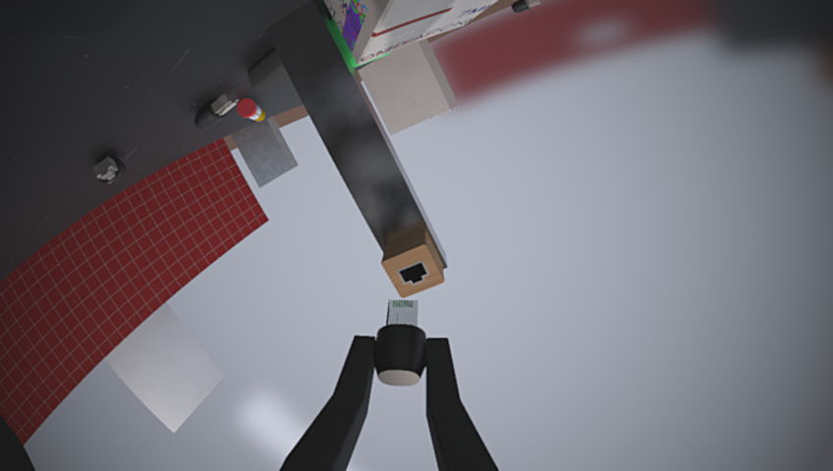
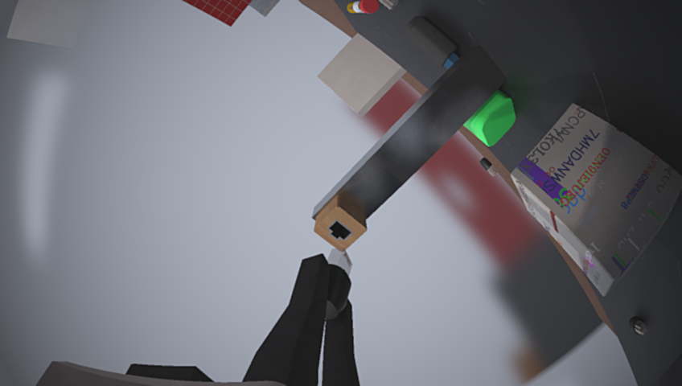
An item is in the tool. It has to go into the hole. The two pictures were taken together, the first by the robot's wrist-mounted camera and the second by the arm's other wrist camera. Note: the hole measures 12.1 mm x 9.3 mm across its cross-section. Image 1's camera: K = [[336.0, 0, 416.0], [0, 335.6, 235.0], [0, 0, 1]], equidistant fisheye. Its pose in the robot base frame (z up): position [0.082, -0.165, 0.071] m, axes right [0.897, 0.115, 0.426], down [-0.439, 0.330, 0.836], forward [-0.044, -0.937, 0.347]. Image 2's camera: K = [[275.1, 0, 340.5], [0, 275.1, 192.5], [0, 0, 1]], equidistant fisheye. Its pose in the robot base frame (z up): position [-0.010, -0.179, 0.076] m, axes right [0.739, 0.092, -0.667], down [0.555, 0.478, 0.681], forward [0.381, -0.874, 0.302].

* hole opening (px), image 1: (413, 272)
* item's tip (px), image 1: (403, 304)
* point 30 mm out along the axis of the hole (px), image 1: (411, 308)
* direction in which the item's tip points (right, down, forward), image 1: [0.02, -0.60, 0.80]
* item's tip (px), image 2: (342, 256)
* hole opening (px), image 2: (340, 230)
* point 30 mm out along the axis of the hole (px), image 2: (339, 260)
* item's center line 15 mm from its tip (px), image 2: (334, 277)
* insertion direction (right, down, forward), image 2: [0.02, -0.39, 0.92]
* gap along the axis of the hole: 32 mm
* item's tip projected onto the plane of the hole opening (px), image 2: (343, 224)
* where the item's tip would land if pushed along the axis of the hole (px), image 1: (406, 266)

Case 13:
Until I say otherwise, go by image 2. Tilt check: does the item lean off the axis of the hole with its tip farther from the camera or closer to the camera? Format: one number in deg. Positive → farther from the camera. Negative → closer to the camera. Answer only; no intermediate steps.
-6

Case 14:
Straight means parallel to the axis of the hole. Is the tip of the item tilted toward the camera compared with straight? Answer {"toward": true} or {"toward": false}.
{"toward": true}

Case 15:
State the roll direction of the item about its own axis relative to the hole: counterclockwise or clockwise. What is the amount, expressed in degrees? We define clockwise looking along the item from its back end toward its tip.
26° clockwise

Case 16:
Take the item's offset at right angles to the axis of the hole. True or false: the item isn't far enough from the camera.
True

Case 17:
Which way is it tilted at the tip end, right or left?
right

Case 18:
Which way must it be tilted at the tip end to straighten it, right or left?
left
